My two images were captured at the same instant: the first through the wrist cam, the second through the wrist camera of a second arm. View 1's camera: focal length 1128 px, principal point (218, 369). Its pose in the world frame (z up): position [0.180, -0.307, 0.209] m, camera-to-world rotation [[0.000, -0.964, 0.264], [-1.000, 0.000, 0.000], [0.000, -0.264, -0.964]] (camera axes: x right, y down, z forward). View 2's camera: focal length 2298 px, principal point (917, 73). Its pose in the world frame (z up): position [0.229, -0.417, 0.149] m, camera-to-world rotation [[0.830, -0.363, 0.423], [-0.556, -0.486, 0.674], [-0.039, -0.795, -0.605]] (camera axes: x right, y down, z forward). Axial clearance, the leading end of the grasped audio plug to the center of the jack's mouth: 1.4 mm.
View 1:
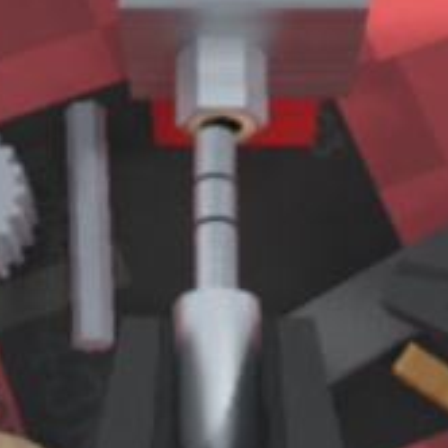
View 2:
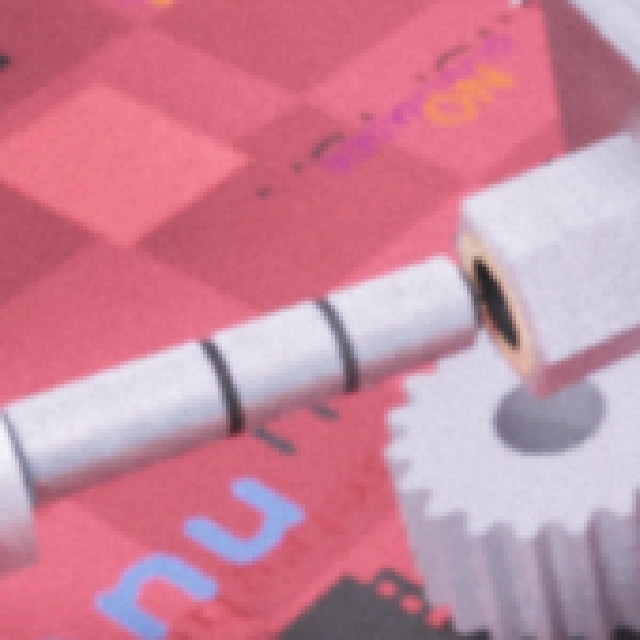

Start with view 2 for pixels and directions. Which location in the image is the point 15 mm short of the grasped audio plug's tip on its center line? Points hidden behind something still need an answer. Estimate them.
(247, 377)

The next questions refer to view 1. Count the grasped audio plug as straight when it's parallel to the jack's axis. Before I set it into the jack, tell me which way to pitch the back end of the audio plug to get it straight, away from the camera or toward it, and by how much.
Away from the camera by 6.5°

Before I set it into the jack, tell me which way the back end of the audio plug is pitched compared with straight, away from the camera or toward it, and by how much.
Toward the camera by 6.5°

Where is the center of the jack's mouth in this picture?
(221, 126)

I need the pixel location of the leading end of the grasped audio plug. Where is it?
(214, 133)

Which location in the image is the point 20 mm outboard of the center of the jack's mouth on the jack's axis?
(221, 244)

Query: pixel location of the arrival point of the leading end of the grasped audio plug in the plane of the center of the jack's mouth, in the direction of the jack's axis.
(214, 125)

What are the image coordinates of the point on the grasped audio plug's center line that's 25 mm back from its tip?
(216, 276)

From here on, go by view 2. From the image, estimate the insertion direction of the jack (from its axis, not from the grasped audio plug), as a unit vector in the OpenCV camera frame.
[0.83, -0.36, 0.42]

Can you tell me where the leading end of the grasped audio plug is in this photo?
(468, 298)

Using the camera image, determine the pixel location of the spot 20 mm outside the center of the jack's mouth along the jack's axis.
(203, 434)

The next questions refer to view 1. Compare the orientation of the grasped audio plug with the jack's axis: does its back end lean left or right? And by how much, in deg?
0.9° right

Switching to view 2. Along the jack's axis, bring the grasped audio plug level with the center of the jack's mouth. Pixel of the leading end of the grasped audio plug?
(488, 290)

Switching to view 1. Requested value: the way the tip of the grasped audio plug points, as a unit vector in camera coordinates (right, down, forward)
[-0.02, -0.93, 0.37]

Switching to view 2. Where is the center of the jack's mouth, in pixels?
(496, 303)

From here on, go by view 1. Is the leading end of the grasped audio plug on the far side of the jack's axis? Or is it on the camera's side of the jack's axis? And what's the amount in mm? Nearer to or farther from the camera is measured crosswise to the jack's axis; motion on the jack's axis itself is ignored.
0.3 mm to the camera's side
